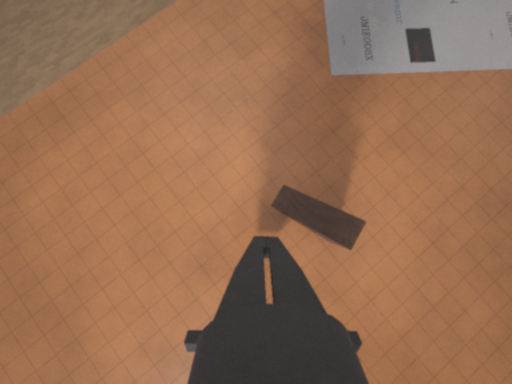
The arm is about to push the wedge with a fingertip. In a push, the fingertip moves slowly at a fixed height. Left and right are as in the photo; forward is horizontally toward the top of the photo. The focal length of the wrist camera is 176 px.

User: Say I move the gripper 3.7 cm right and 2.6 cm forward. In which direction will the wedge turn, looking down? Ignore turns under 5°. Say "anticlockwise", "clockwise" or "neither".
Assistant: clockwise
